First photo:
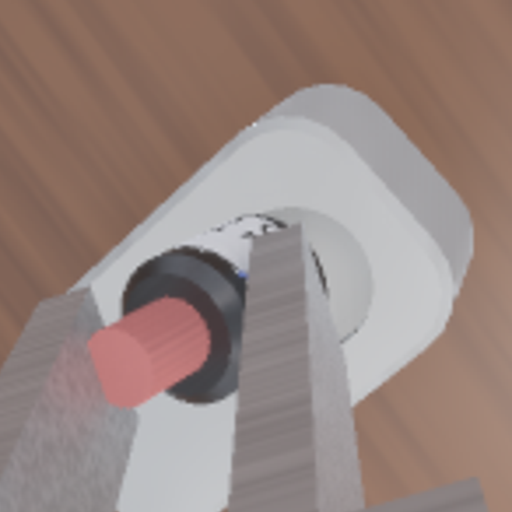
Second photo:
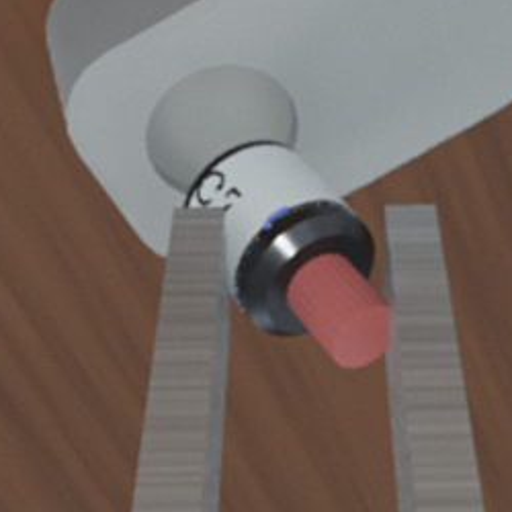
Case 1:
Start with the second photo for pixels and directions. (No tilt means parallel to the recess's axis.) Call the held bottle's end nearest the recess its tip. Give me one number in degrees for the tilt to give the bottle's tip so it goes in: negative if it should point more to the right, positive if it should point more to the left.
-14°
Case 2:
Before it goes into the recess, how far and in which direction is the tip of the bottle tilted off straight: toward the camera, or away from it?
8° toward the camera
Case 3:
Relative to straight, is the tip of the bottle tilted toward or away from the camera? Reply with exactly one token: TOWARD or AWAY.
TOWARD
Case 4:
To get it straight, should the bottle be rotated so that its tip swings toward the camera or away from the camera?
Away from the camera
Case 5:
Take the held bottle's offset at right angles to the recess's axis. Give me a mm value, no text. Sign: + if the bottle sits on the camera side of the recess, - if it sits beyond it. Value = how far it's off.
-3.7
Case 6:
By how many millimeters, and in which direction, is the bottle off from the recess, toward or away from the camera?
3.7 mm away from the camera
